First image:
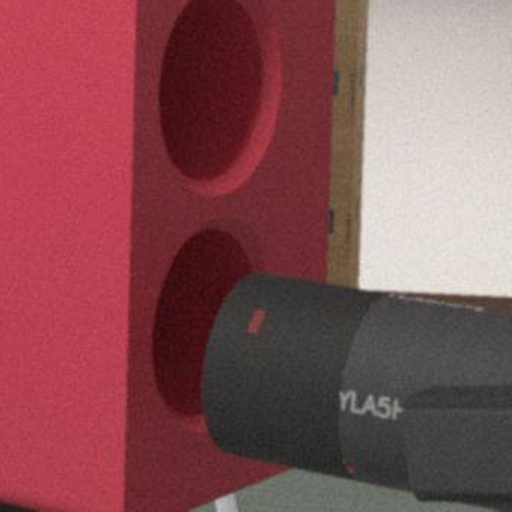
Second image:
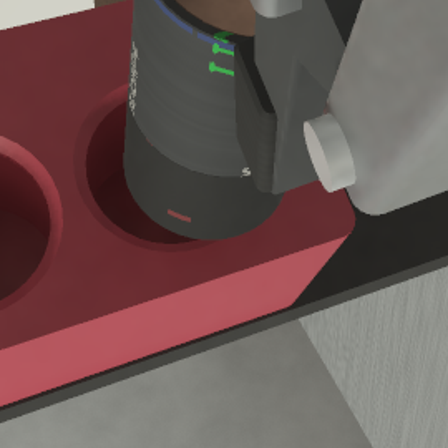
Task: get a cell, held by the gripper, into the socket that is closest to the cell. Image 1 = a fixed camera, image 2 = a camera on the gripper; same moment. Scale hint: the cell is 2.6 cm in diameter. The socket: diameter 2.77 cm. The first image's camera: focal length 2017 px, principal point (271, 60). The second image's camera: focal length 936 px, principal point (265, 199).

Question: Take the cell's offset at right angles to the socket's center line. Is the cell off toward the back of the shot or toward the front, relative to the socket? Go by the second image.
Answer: Toward the front
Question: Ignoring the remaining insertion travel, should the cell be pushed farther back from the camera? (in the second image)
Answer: Yes.
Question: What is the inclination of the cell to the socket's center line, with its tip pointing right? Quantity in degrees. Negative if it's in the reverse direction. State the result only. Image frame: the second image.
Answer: 1
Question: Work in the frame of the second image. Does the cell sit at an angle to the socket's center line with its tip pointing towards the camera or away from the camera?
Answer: Towards
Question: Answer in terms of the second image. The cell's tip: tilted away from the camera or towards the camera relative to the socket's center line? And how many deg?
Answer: Towards, 6°
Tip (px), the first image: (244, 362)
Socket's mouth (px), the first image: (215, 324)
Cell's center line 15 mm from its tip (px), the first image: (339, 380)
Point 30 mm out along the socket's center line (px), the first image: (394, 353)
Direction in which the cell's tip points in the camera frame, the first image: [-0.89, -0.10, 0.45]
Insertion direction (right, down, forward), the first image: [-0.84, -0.07, 0.54]
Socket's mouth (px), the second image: (169, 161)
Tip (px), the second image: (206, 165)
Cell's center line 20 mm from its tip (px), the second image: (222, 97)
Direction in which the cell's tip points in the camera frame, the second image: [-0.16, 0.44, 0.88]
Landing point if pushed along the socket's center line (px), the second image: (200, 185)
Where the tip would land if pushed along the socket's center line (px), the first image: (192, 353)
